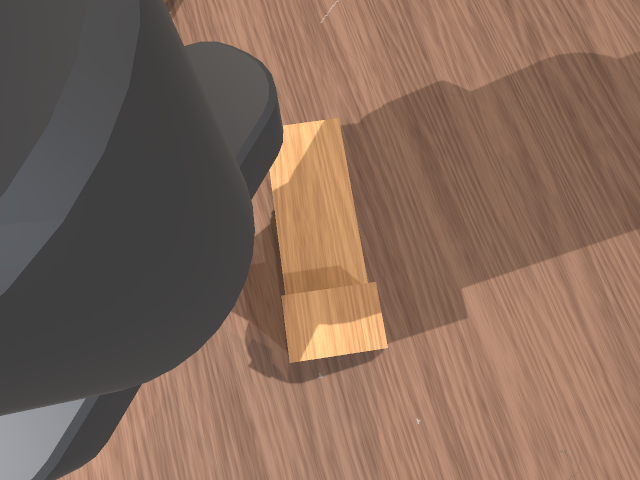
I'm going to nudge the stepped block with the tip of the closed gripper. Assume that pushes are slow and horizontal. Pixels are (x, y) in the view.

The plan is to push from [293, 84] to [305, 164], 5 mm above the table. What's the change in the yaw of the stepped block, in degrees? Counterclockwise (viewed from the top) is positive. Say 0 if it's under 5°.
0
